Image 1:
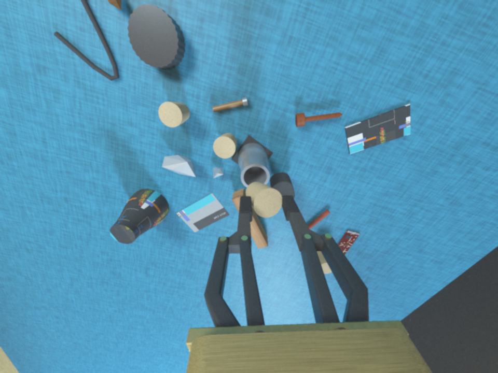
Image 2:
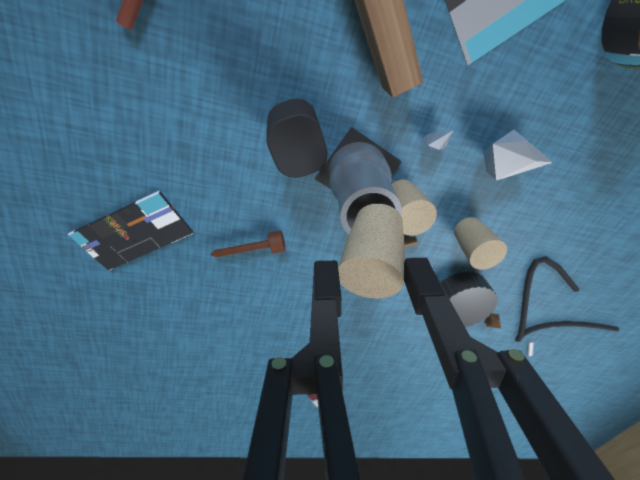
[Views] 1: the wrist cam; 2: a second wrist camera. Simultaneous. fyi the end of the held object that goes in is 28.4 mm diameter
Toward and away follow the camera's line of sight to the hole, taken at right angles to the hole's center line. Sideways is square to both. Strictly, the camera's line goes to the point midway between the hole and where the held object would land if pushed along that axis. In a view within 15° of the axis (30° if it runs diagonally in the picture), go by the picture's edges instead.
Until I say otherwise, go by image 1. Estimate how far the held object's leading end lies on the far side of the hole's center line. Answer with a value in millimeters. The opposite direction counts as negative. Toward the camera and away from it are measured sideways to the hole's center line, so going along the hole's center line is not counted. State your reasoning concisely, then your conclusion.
Image 1: leading end at (255,191), hole at (255,177)
Image 2: leading end at (379,221), hole at (371,215)
Let g be the gap along the axis, d the offset away from image 1's camera, and s the offset to the right in image 1
s ≈ -1.8 mm
In image 1 it looks 17.0 mm out along the axis: 0.47 g + 0.88 d + 0.01 s = 17.0
In image 2 it looks 4.2 mm out along the axis: 0.51 g - 0.85 d - 0.15 s = 4.2
Solving: g = 21.1 mm, d = 8.1 mm
Final answer: 8.1

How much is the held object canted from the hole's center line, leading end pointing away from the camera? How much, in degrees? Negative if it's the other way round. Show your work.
Leading end at (255,191)
30 mm back along its center line: (265,200)
If it were straight, that would be at (257,207)
The difference has a component of 5.0 px closer to the camera
At about 0.79 px/mm, that's 5.0 / 0.79 = 6.3 mm
Its rear end leans asin(6.3 / 30) = 12° that way, so its leading end points farther from the camera
Final answer: 12

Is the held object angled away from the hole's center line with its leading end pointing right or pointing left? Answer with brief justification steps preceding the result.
Leading end at (255,191)
30 mm back along its center line: (265,200)
If it were straight, that would be at (257,207)
The difference has a component of 8.5 px right
At about 0.99 px/mm, that's 8.5 / 0.99 = 8.6 mm
Its rear end leans asin(8.6 / 30) = 17° that way, so its leading end points left
Final answer: left

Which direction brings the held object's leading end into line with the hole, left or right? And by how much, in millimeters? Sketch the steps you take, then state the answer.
Leading end at (255,191), hole at (255,177)
Gap along the axis ≈ 21.1 mm
Pushed straight in, it lands at (254,182)
Its miss has a component of 1.4 px left
Scale that way ≈ 0.8 px/mm
Offset = 1.4 / 0.8 = 1.7 mm
Final answer: right, 1.7 mm
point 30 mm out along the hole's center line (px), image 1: (257,189)
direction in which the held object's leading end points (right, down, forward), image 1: [-0.29, -0.26, 0.92]
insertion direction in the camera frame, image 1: [-0.03, -0.50, 0.86]
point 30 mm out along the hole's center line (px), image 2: (379,243)
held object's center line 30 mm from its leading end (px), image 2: (371,265)
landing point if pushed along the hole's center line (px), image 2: (373,202)

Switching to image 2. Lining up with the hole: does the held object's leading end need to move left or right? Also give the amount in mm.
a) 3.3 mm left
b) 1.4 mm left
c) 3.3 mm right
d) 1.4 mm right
a

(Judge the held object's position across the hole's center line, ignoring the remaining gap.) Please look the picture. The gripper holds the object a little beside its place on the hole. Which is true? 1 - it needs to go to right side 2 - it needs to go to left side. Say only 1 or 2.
2
